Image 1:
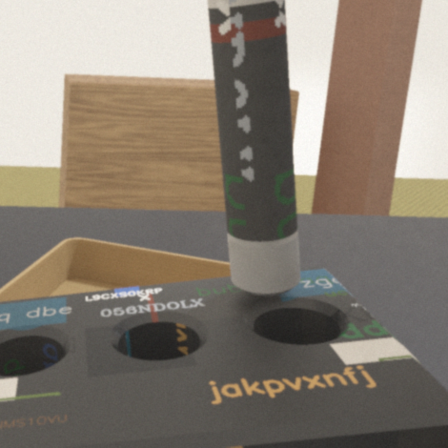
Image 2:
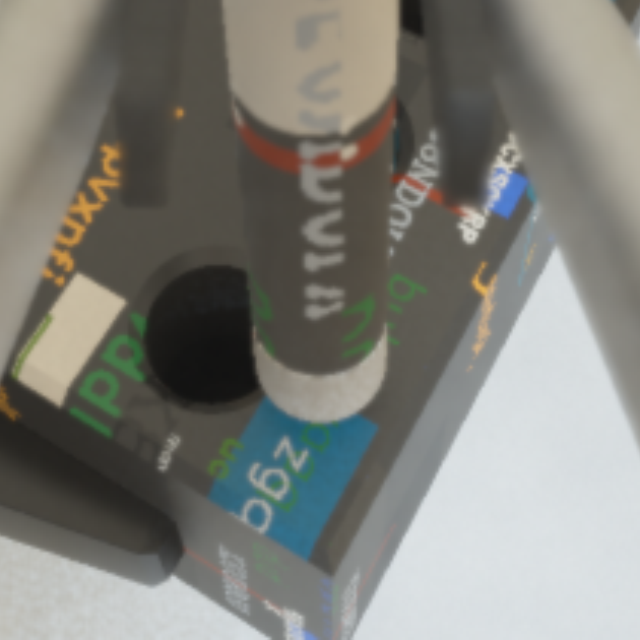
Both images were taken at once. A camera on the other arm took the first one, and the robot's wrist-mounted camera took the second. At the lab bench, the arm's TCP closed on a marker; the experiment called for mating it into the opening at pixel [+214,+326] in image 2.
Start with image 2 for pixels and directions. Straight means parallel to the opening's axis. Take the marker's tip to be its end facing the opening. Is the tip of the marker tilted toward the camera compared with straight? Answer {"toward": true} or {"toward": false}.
{"toward": true}
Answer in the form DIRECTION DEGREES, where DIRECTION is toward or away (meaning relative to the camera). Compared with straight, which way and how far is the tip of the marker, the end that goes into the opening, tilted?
toward 2
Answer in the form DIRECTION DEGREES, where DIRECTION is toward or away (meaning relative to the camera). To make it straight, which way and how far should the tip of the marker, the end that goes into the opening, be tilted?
away 2
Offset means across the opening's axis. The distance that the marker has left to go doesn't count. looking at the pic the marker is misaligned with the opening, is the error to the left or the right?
to the right
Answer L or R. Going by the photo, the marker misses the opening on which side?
R
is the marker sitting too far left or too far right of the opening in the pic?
too far right
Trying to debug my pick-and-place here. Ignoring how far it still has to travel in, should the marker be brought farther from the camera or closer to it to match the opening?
Farther
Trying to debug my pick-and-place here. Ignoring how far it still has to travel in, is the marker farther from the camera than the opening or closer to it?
Closer
